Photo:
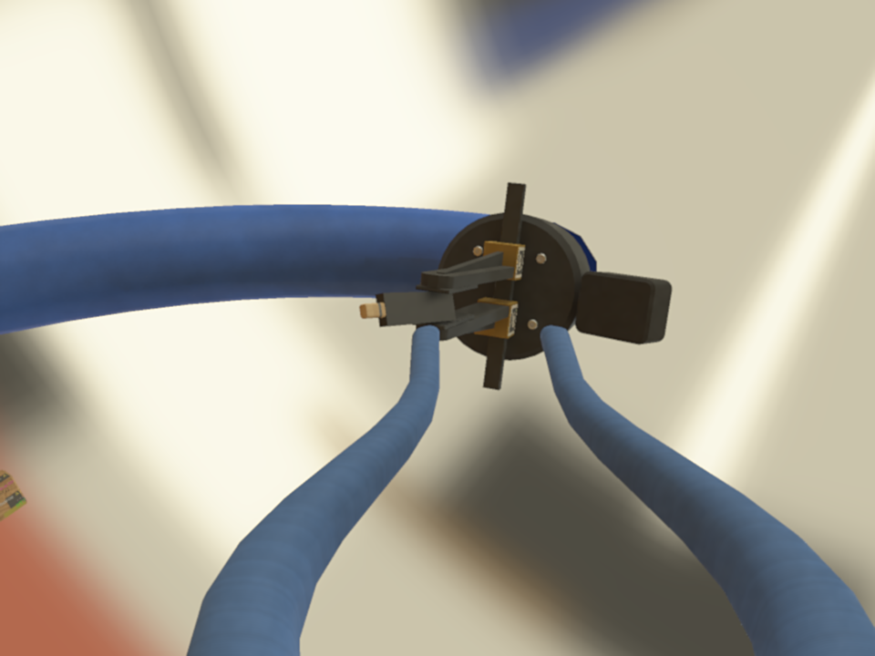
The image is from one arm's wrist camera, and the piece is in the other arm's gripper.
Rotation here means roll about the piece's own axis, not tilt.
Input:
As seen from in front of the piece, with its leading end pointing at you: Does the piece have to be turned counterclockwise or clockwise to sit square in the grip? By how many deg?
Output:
Clockwise, 17 deg
